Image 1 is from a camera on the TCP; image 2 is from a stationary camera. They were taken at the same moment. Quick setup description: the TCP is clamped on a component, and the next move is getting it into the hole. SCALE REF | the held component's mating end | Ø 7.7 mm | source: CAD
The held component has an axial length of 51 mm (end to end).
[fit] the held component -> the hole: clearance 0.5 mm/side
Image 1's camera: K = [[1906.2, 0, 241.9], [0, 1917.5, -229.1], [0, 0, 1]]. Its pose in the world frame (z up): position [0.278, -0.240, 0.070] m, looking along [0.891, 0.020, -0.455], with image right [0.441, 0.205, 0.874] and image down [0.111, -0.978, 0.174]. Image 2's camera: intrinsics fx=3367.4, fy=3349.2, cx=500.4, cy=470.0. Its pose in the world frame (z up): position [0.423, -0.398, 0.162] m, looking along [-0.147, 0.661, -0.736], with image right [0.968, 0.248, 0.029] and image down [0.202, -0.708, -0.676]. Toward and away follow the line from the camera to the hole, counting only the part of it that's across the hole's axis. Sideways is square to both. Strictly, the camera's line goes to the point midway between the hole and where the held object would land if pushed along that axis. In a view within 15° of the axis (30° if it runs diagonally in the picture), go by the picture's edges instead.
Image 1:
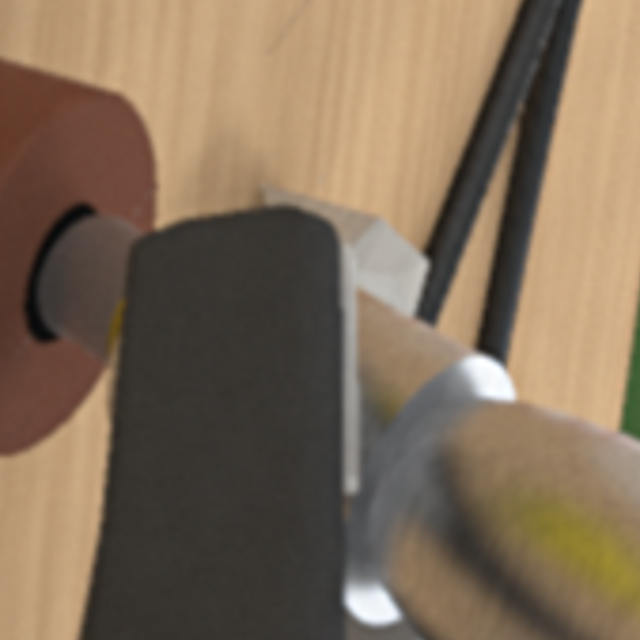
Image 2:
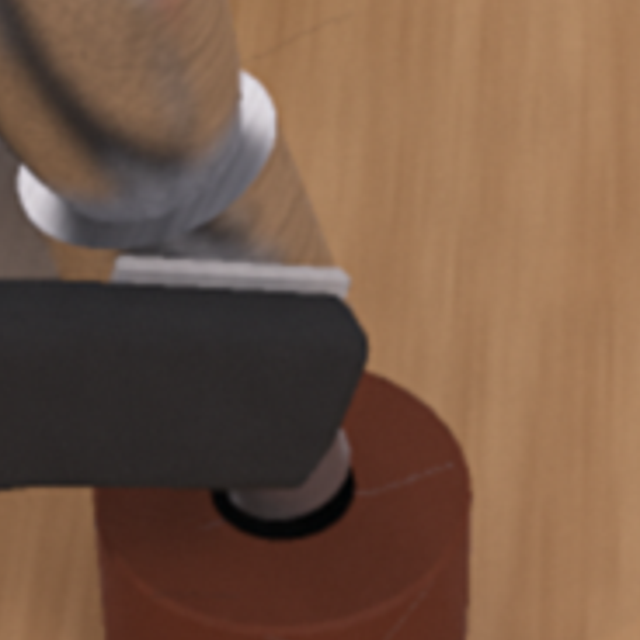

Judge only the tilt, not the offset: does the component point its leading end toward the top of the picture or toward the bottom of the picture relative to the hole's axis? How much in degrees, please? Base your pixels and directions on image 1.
9° up

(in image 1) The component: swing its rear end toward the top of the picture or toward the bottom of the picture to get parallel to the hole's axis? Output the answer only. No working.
up

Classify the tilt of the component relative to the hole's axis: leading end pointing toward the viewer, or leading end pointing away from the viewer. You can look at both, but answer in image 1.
away

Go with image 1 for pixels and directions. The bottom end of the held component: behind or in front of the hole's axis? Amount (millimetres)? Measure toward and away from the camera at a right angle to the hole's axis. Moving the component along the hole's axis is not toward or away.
0.2 mm behind

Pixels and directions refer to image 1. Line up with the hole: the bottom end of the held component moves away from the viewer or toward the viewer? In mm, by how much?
0.2 mm toward

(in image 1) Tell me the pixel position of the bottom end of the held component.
[84, 272]

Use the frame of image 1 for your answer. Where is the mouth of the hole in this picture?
[65, 272]

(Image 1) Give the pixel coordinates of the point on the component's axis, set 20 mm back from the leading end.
[327, 424]

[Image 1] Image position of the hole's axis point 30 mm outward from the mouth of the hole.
[526, 436]

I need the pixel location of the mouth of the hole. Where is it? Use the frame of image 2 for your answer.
[282, 486]

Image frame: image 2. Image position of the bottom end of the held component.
[289, 471]

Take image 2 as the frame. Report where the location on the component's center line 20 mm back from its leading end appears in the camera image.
[187, 243]

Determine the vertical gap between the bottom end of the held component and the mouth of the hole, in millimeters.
1.1

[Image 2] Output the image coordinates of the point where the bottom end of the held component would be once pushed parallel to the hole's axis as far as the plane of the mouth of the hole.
[289, 483]

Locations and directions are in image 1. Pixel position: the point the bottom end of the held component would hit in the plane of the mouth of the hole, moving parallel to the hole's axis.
[69, 267]

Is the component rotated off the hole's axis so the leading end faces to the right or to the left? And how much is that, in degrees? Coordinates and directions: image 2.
15° right
